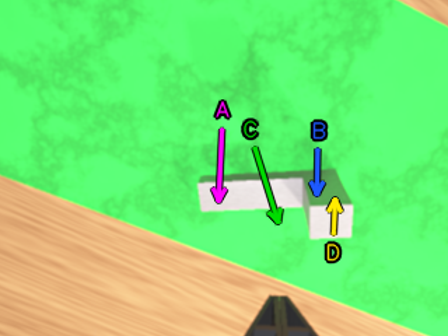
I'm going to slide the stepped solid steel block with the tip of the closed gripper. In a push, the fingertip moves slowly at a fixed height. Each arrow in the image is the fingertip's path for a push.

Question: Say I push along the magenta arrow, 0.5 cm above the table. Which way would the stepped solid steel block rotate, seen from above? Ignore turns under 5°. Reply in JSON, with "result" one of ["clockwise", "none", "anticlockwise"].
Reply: {"result": "anticlockwise"}
